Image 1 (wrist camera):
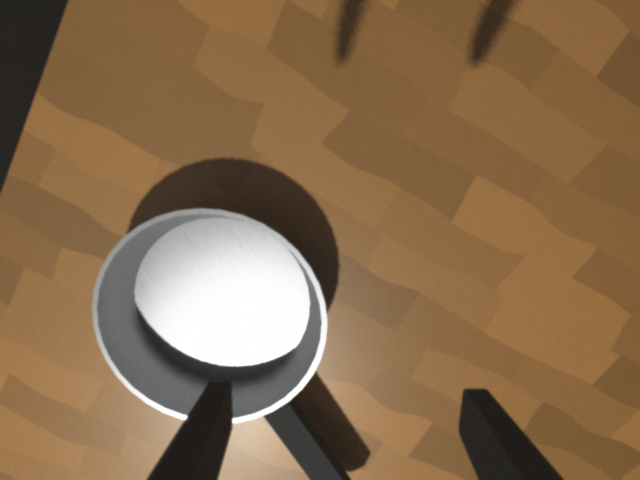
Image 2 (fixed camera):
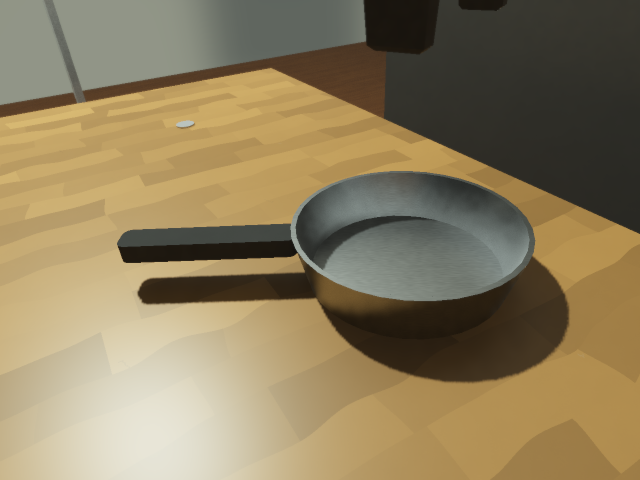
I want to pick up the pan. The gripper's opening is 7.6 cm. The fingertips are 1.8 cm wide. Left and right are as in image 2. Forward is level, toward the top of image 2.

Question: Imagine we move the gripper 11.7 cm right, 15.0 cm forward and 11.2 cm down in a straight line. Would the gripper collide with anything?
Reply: No
